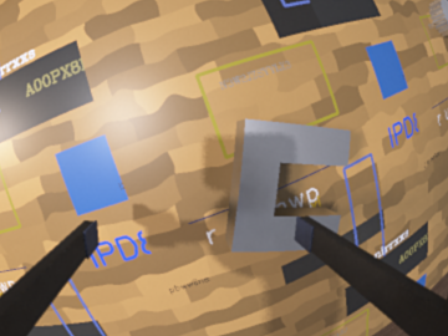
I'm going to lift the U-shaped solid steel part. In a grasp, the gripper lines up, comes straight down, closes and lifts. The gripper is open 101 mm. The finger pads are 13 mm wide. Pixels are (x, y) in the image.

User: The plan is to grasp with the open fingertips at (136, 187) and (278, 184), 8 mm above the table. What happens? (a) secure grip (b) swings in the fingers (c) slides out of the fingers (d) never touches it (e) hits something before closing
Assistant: a
